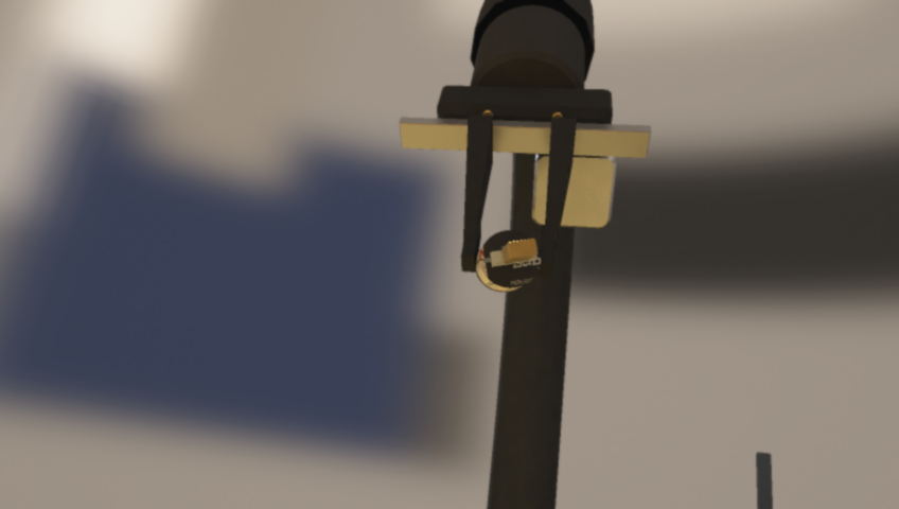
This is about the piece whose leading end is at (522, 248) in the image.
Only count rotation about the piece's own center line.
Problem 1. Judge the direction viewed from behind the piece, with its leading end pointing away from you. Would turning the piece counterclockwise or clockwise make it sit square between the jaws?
counterclockwise
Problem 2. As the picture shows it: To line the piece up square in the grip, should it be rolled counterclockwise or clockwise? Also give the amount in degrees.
clockwise, 13°
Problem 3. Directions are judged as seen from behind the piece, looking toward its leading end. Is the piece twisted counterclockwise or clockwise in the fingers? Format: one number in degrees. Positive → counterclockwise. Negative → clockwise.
-13
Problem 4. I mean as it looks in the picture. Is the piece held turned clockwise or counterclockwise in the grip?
counterclockwise
